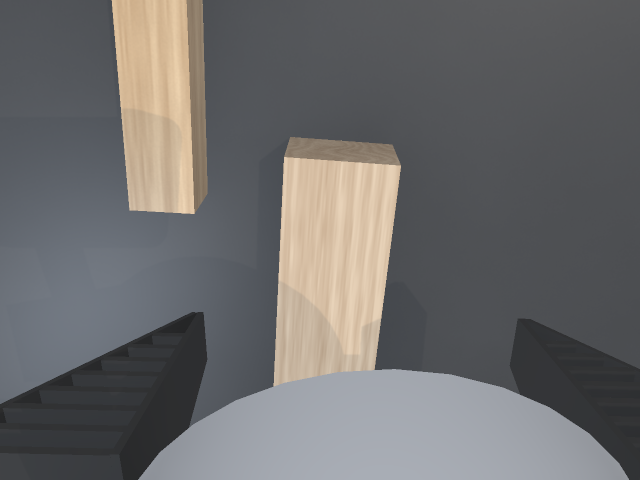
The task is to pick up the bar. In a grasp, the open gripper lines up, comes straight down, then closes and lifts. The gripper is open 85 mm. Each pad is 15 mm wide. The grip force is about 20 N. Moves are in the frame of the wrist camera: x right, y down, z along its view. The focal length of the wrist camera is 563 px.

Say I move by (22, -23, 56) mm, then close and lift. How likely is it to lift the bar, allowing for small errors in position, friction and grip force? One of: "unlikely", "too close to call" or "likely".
unlikely
